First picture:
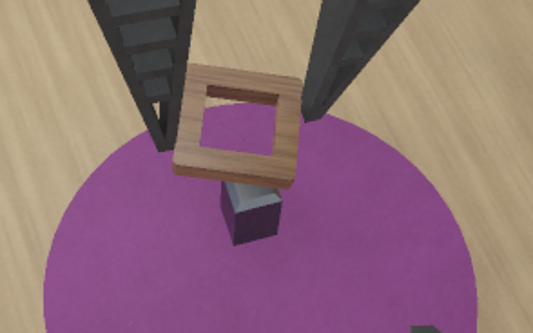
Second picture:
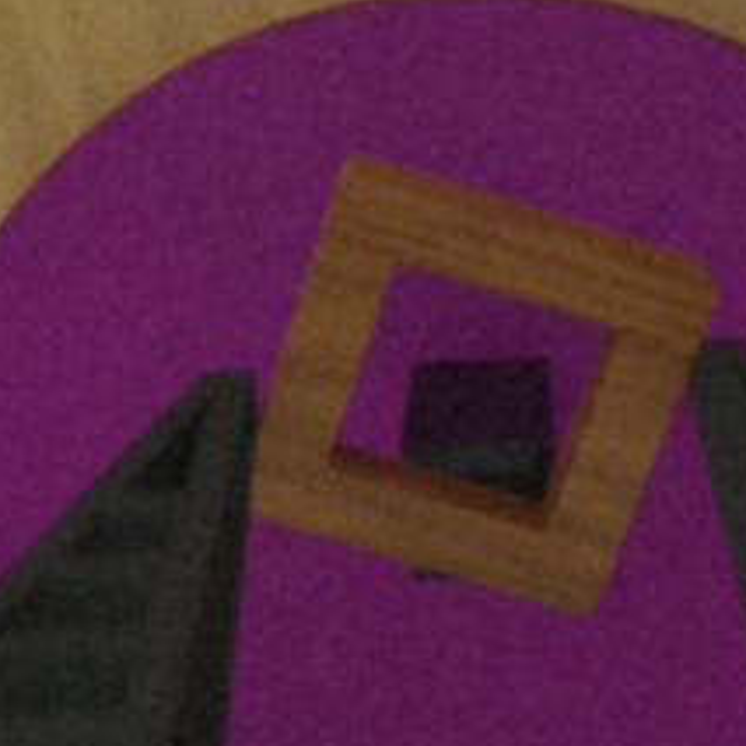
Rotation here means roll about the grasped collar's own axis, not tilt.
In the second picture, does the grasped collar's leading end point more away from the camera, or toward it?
Away
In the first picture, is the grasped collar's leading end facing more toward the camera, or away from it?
Away
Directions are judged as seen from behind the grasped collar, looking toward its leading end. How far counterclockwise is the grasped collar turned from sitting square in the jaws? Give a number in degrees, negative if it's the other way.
-22
